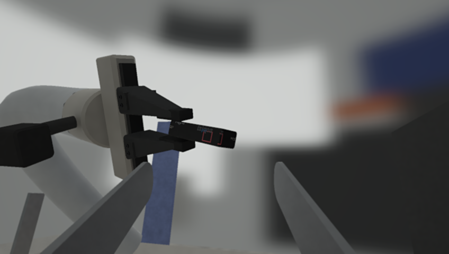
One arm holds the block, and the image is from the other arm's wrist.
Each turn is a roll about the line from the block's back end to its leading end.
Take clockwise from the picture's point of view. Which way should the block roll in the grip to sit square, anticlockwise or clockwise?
anticlockwise

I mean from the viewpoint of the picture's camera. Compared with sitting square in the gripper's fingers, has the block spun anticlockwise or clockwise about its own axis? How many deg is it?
clockwise, 20 degrees

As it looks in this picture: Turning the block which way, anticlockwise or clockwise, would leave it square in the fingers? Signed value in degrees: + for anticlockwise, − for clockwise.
+20

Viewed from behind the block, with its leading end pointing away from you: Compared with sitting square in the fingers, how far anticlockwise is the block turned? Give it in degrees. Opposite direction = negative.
+20
